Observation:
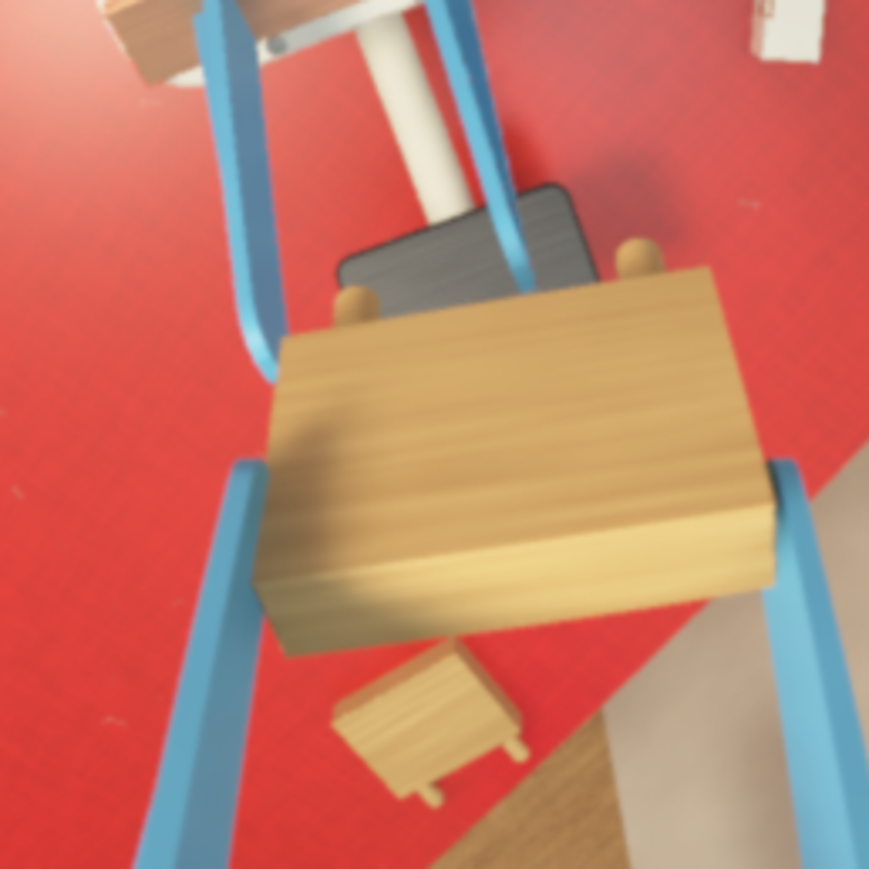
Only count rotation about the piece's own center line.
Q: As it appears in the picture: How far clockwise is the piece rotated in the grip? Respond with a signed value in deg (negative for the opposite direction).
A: -9.5
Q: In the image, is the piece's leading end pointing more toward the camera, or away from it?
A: away
